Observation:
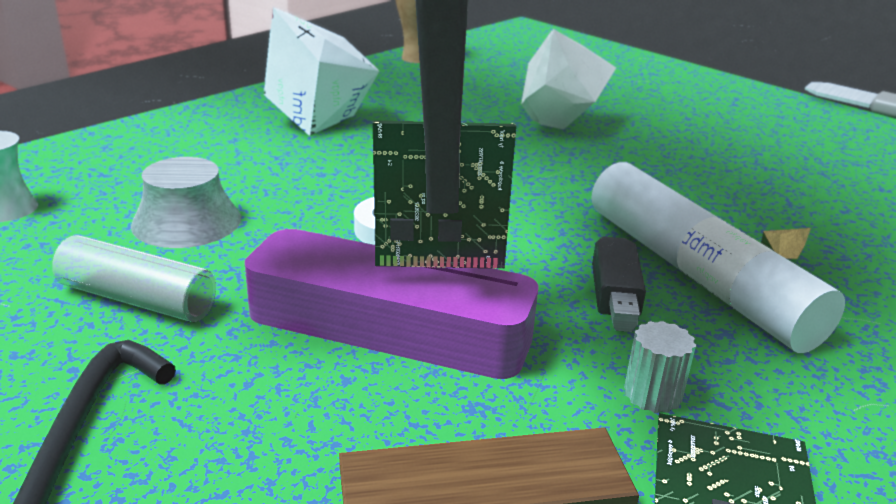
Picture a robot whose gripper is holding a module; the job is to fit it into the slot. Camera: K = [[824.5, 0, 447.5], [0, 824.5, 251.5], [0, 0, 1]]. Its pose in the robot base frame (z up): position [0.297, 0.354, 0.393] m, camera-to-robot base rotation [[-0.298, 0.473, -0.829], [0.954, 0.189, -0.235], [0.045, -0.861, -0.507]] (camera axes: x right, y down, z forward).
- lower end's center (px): (440, 266)
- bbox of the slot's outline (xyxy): [395, 258, 518, 286]
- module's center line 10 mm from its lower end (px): (441, 238)
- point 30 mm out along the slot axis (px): (461, 185)
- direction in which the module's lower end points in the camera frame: [-0.03, 0.84, 0.54]
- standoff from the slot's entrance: 6.5 mm
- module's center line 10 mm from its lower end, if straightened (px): (441, 237)
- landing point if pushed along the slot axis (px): (439, 284)
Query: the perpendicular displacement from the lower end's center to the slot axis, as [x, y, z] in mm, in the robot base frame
[-8.9, 2.7, 0.0]
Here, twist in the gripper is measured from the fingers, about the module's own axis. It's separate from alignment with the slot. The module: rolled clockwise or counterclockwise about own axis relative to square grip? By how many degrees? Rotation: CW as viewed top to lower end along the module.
1 degree clockwise
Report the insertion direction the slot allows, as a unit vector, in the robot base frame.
[0.00, 0.00, -1.00]
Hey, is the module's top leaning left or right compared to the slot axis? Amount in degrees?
1 degree left
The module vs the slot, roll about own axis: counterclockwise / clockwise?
counterclockwise
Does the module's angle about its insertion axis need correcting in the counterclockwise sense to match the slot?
No.
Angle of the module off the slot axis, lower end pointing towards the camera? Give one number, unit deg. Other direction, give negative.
-2
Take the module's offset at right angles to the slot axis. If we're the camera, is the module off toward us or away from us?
toward us
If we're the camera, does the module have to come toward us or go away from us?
away from us
